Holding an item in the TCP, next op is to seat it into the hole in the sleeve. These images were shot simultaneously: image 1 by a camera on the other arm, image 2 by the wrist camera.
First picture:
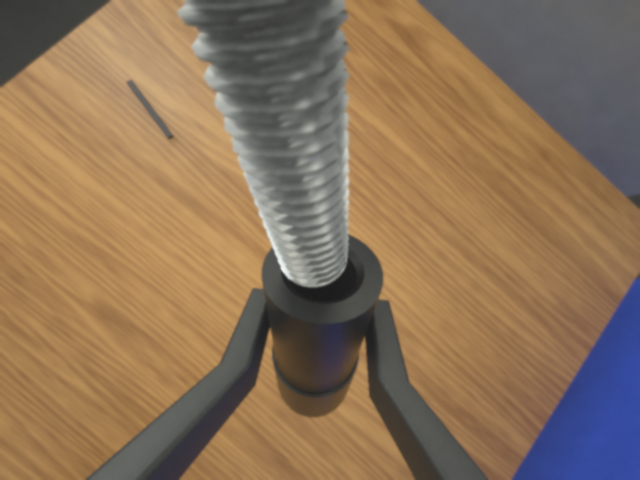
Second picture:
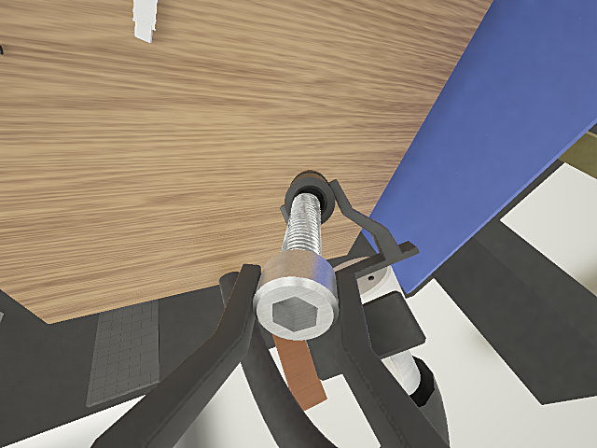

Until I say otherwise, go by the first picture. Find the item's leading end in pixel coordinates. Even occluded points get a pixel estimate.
[314, 258]
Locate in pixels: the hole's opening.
[322, 267]
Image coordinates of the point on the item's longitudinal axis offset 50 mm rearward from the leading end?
[275, 61]
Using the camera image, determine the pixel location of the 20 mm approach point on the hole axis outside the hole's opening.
[327, 215]
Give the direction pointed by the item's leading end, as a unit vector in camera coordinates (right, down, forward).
[0.09, 0.59, 0.80]
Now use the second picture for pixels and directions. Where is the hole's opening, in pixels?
[309, 202]
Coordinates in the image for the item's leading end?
[306, 205]
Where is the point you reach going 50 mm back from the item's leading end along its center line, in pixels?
[302, 243]
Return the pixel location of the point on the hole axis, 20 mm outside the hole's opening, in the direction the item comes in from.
[309, 208]
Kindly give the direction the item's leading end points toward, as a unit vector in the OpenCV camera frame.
[0.07, -0.47, 0.88]
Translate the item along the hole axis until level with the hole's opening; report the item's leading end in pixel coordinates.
[306, 204]
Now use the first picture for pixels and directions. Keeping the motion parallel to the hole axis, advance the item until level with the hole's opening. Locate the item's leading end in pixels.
[314, 267]
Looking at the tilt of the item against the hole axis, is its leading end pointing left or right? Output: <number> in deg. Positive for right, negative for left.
7
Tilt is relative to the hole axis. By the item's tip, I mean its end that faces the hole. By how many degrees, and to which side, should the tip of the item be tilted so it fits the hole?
7° to the left
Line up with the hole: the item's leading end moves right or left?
right
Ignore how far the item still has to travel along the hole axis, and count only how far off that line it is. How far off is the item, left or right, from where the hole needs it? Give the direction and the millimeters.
2.7 mm left
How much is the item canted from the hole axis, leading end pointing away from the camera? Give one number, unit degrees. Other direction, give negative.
11
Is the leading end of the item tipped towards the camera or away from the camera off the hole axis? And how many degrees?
away, 11°
